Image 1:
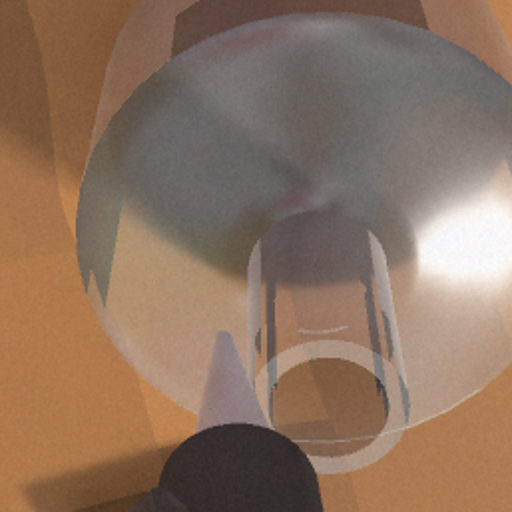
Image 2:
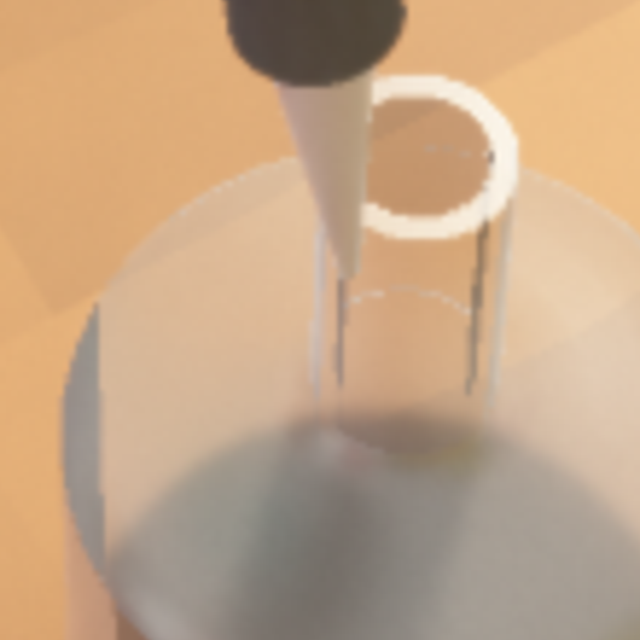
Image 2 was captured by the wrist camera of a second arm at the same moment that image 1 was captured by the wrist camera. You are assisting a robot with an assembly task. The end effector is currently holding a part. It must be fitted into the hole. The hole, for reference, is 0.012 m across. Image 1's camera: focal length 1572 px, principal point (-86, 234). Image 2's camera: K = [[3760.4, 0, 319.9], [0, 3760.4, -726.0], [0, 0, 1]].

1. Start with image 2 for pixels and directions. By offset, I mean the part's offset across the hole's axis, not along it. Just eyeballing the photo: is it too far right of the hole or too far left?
It's too far left.
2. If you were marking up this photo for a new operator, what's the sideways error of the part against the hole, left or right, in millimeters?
Left, 5.0 mm
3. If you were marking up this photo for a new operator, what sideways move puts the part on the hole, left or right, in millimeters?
Right, 5.0 mm
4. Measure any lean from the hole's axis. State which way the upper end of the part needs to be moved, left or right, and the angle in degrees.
Right, 6 degrees
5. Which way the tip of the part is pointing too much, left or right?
It points too much to the right.
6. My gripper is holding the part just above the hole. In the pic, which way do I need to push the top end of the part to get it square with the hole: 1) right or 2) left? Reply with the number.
1
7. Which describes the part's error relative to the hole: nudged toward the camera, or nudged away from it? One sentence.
It's nudged toward the camera.
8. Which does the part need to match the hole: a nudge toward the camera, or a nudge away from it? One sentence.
It needs a nudge away from the camera.
